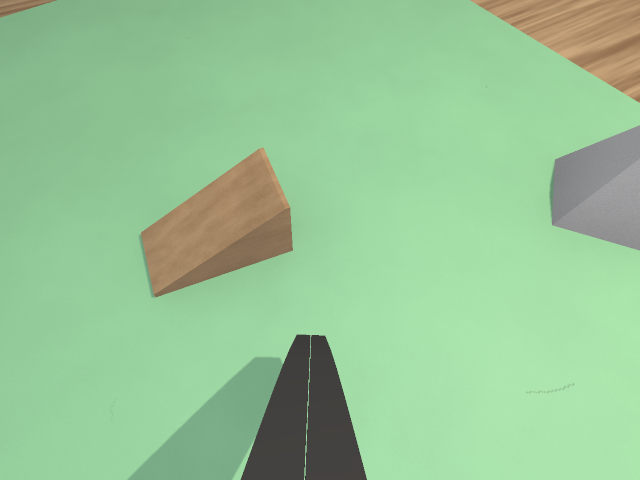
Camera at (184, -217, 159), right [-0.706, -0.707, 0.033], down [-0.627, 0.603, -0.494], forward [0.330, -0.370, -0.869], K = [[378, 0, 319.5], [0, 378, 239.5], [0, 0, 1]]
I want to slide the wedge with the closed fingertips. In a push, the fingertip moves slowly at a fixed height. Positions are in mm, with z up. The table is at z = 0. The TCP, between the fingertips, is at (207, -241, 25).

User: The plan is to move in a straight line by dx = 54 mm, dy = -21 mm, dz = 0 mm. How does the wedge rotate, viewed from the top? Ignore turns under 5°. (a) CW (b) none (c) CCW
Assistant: c
